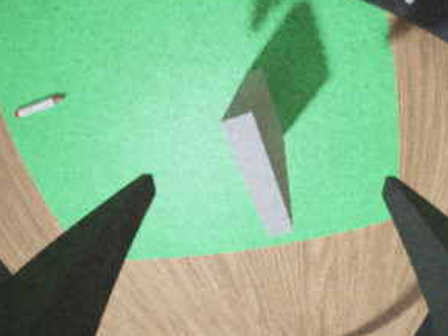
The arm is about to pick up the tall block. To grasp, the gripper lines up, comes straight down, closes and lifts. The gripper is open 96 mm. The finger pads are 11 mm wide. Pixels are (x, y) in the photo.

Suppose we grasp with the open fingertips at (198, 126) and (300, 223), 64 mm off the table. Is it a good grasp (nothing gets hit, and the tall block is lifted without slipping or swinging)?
No
